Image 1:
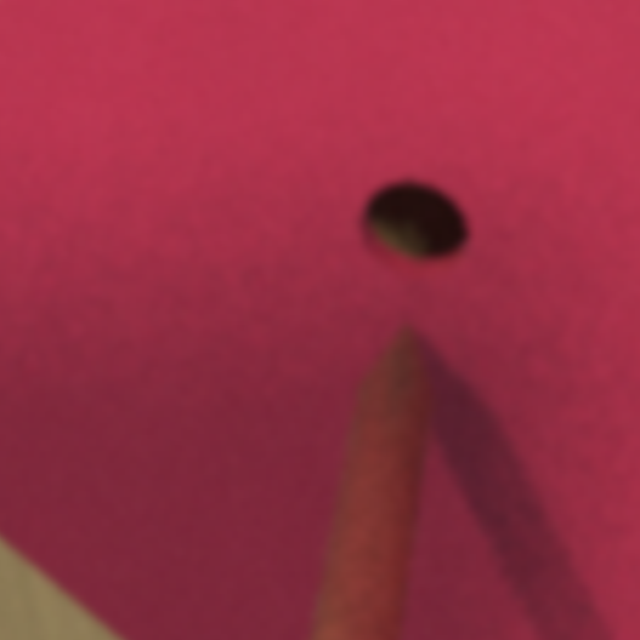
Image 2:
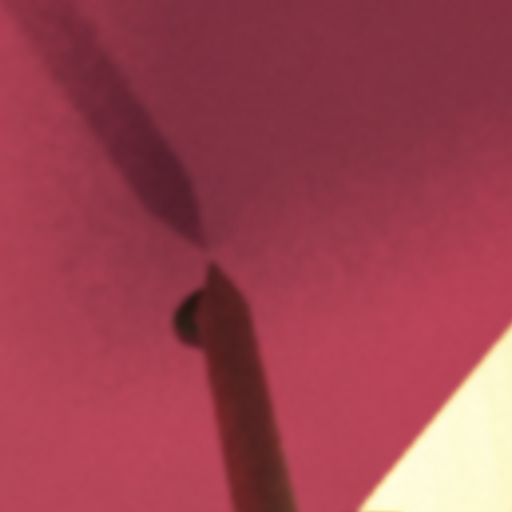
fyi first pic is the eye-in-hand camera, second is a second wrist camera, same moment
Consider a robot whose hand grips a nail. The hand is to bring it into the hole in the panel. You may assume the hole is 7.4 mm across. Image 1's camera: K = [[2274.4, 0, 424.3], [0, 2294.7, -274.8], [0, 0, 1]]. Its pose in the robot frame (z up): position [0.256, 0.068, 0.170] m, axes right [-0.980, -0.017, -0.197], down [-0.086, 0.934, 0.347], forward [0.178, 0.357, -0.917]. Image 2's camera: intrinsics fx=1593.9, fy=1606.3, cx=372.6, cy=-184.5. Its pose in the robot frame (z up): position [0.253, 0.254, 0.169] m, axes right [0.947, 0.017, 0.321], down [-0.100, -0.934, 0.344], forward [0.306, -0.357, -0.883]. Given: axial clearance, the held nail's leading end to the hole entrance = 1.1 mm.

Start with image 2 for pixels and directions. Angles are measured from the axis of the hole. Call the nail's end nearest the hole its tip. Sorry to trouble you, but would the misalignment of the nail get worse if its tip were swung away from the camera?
Yes
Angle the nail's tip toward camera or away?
toward
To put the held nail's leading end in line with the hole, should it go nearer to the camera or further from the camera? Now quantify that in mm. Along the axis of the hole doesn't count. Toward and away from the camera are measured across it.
Further, 7 mm
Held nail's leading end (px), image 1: [407, 328]
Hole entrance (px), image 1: [414, 230]
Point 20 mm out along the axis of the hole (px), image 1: [345, 419]
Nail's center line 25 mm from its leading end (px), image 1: [362, 596]
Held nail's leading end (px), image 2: [212, 263]
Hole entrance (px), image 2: [210, 317]
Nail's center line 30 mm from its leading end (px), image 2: [262, 495]
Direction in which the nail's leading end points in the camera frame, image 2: [-0.22, -0.35, 0.91]
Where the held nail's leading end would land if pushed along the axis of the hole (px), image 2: [210, 257]
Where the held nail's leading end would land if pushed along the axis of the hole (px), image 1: [410, 318]
